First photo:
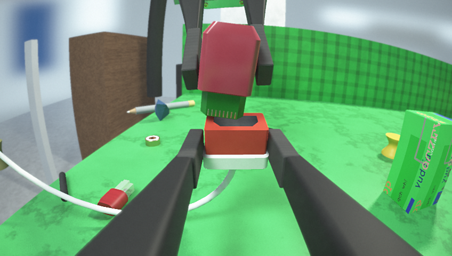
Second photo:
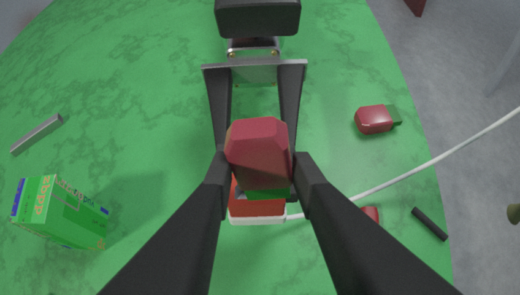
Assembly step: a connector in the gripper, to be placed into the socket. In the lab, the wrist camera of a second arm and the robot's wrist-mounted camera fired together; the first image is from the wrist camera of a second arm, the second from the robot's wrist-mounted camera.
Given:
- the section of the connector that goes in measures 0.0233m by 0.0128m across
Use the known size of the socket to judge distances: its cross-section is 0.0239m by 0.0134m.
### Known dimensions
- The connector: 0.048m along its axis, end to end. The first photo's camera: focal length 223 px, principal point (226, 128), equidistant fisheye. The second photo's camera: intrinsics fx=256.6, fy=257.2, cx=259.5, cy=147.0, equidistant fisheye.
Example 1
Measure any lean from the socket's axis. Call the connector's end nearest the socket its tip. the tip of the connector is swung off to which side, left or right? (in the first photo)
left
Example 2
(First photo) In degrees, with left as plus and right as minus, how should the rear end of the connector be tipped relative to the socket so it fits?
+7°
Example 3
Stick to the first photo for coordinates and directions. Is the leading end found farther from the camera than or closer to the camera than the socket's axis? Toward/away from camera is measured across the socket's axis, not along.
Farther
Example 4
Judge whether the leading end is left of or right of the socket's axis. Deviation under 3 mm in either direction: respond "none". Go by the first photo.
Left
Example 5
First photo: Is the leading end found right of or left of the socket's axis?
Left
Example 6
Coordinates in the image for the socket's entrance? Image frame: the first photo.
(235, 120)
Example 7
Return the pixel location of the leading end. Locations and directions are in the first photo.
(221, 112)
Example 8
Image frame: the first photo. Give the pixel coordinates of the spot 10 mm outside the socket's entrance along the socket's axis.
(236, 103)
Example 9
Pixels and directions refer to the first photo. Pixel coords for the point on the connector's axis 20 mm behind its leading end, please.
(226, 77)
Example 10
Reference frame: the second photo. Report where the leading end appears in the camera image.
(269, 189)
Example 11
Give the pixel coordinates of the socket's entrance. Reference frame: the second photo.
(255, 188)
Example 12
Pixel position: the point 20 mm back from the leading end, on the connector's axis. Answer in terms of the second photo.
(263, 168)
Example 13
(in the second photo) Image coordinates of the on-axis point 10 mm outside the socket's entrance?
(254, 178)
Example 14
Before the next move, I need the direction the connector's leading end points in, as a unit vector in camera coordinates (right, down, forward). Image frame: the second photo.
[0.16, 0.65, 0.74]
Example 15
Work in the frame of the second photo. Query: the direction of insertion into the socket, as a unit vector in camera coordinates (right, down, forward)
[0.04, 0.66, 0.75]
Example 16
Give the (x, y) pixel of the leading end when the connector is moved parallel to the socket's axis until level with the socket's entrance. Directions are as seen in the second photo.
(269, 192)
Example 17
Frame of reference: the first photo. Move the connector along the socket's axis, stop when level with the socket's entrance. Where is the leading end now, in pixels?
(221, 118)
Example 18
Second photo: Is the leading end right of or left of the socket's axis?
Right
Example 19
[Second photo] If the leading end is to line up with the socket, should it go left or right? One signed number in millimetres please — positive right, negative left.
-7.5
